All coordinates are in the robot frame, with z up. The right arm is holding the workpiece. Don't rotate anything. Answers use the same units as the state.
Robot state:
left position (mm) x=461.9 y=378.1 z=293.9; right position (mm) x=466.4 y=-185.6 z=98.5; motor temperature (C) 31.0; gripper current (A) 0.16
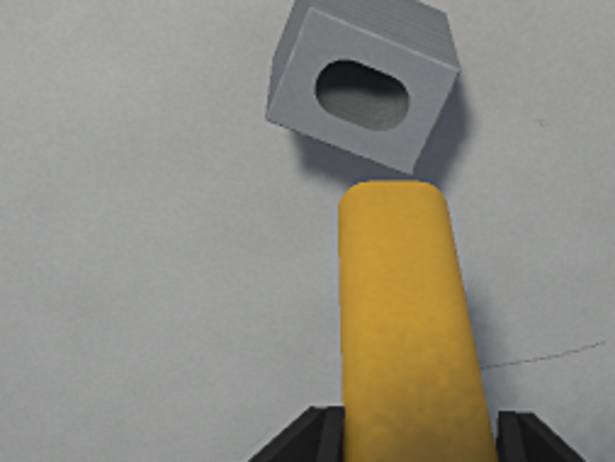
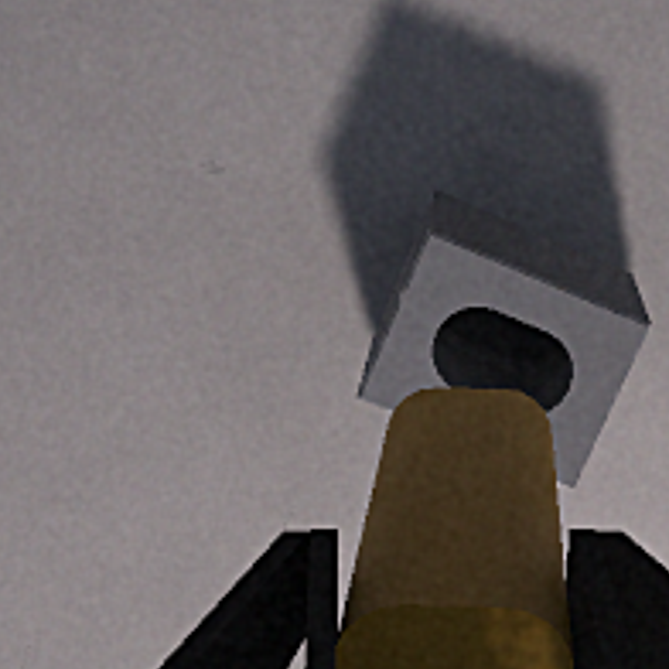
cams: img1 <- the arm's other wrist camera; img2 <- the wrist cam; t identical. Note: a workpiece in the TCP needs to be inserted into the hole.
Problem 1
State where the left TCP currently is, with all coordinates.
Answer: x=461.9 y=378.1 z=293.9
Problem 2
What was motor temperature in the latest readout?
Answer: 31.0 C
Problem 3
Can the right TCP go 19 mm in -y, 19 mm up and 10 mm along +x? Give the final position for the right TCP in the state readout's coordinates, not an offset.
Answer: x=476.4 y=-204.6 z=117.5
